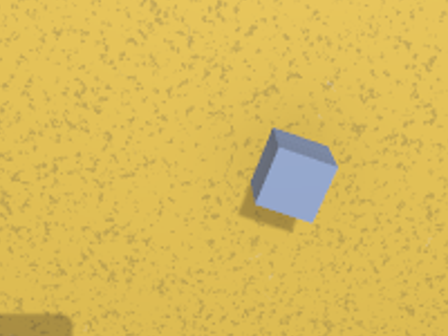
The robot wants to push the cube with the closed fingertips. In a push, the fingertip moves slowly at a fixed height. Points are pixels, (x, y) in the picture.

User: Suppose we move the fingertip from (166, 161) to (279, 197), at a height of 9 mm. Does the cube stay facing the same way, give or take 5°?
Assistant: No
